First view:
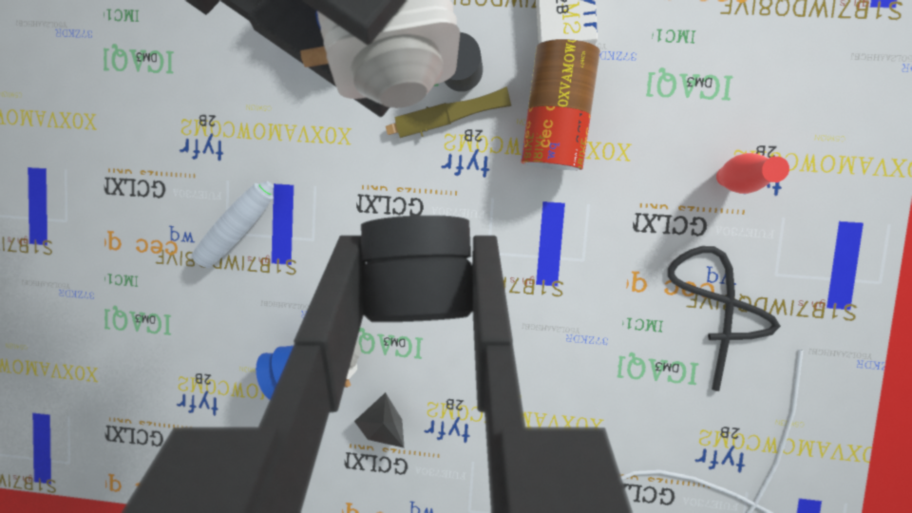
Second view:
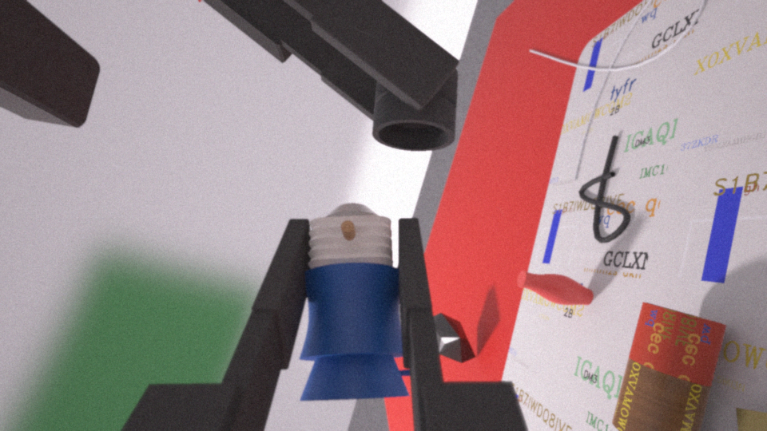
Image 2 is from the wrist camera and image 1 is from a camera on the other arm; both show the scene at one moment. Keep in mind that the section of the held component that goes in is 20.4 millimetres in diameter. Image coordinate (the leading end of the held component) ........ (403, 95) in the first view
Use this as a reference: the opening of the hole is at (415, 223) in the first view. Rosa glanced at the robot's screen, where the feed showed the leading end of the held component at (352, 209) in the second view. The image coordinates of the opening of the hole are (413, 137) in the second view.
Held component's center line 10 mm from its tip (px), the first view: (394, 55)
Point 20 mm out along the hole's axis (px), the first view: (412, 146)
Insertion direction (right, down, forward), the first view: [0.05, 1.00, -0.08]
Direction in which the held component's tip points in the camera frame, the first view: [0.24, 0.95, -0.18]
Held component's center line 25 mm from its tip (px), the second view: (353, 287)
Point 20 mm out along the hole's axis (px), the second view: (409, 195)
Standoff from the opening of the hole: 26.3 mm
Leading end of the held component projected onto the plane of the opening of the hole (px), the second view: (360, 131)
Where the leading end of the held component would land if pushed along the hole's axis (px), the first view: (408, 212)
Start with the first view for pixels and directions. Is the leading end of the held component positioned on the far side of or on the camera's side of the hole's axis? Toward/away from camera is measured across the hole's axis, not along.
Camera's side
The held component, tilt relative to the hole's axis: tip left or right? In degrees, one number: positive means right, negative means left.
10.5
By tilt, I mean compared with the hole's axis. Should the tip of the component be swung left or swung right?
It should be swung left.
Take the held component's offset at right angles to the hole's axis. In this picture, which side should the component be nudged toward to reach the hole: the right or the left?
It should be nudged toward the right.
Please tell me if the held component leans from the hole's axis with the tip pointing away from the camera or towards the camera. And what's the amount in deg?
7.0° towards
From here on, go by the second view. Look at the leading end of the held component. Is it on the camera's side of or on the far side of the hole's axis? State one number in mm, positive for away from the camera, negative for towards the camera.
-0.8
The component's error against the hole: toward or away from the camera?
Toward
